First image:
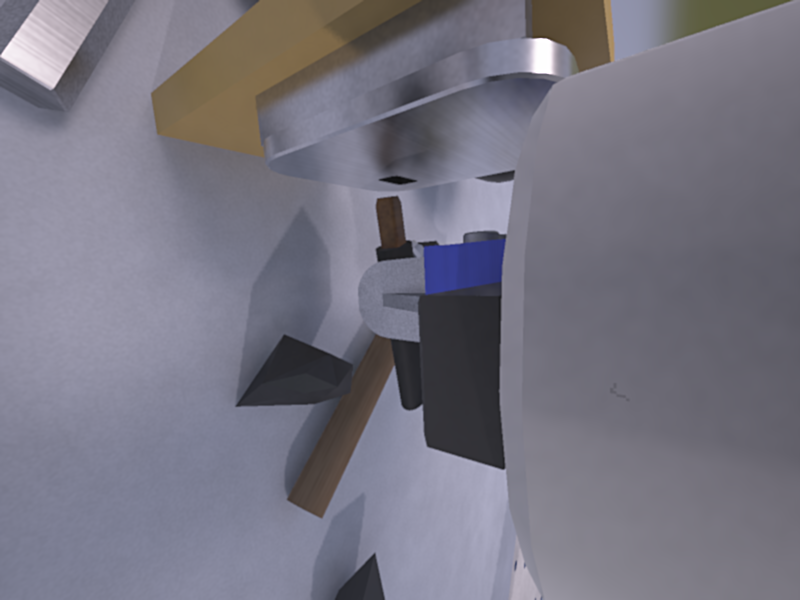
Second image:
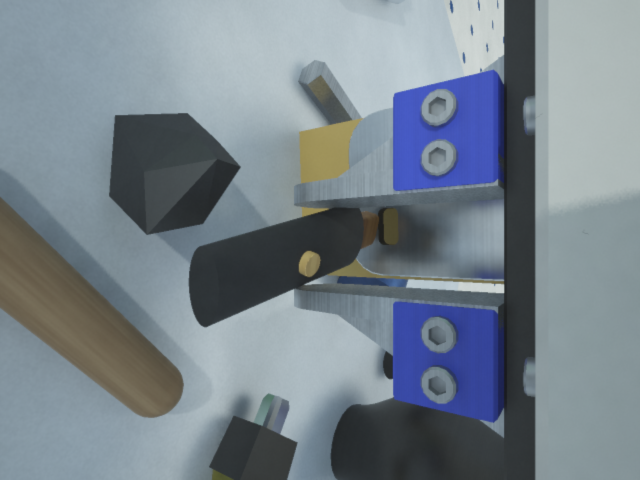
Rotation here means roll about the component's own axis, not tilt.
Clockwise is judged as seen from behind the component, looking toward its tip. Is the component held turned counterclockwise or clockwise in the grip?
Clockwise
